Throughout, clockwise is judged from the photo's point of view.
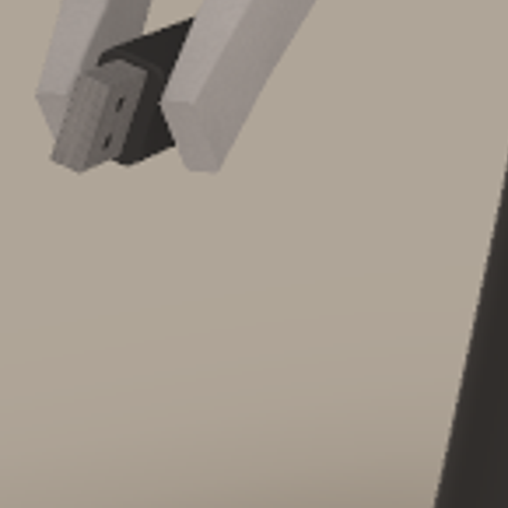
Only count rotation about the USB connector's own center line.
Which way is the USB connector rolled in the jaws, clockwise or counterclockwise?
Clockwise
